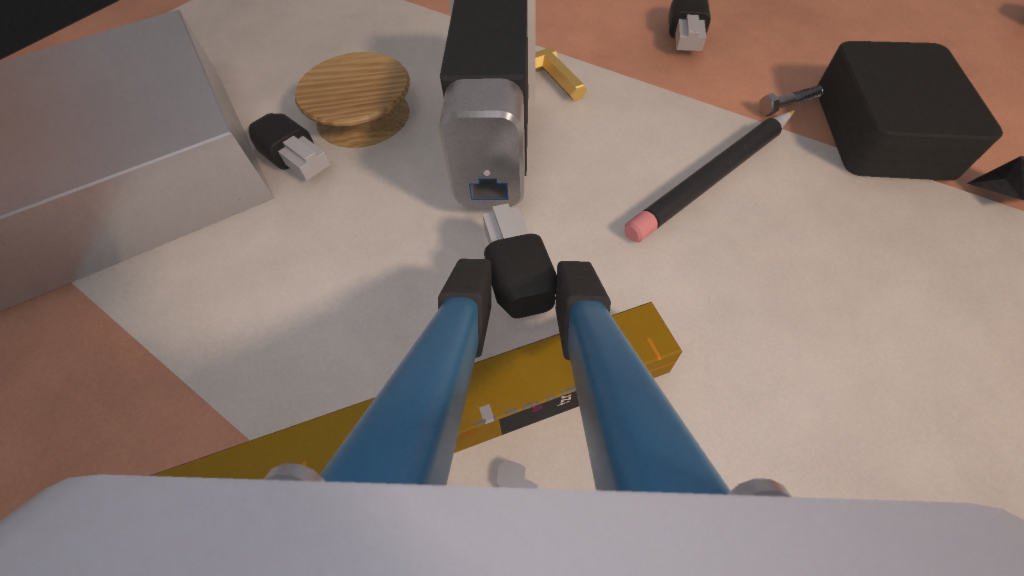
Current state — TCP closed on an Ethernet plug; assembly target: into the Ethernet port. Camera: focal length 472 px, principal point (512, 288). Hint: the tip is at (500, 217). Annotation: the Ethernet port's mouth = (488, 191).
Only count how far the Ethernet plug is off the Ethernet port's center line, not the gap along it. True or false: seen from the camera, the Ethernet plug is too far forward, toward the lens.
True
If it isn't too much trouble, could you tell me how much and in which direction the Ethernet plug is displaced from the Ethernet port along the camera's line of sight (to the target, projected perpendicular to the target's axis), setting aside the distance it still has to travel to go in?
0.8 mm toward the camera
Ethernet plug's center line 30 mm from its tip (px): (526, 288)
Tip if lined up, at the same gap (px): (486, 218)
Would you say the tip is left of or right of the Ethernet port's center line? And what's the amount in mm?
Right, 4.4 mm
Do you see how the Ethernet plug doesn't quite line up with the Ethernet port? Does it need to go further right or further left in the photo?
It needs to go further left.
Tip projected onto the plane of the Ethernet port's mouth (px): (502, 190)
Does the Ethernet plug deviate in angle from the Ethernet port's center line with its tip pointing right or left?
Left
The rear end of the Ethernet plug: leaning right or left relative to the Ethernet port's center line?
Right
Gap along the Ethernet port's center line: 11.6 mm
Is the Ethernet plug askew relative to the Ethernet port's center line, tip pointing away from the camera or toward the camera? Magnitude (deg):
Away, 6.4°
